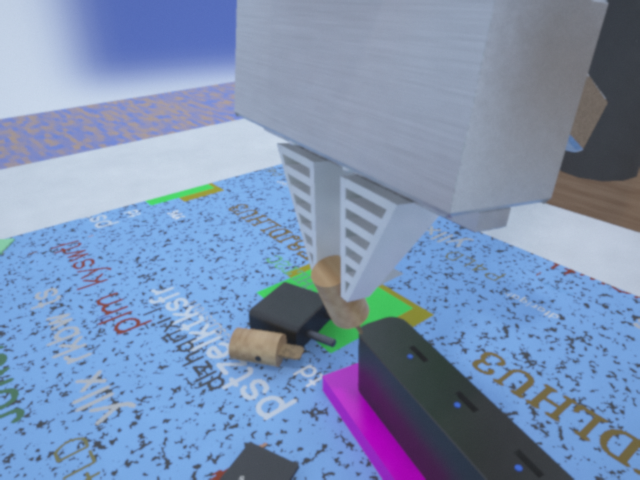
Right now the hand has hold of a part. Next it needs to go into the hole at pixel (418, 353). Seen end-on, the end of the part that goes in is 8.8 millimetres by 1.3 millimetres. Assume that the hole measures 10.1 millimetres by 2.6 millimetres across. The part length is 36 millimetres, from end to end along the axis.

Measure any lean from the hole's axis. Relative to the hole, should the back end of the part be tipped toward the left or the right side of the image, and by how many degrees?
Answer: Toward the right side, 16 degrees

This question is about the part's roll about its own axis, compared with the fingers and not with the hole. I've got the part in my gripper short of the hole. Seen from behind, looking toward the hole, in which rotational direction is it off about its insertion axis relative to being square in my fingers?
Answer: Clockwise

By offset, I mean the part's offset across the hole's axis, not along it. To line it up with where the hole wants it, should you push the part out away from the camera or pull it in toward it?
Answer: Pull in

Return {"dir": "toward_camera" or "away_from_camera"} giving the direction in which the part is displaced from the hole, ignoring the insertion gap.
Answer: {"dir": "away_from_camera"}

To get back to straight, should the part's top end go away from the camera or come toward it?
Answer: Away

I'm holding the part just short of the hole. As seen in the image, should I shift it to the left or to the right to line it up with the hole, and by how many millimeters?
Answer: To the right, 25 mm

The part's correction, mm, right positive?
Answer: 25 mm
